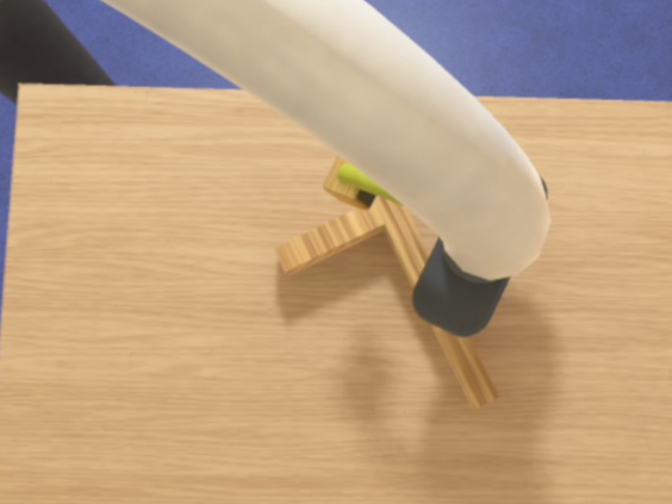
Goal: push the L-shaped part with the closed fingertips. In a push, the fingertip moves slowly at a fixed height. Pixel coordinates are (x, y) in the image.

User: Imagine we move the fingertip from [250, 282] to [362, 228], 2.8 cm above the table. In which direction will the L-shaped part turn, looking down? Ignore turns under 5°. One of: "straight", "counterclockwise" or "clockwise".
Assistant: clockwise
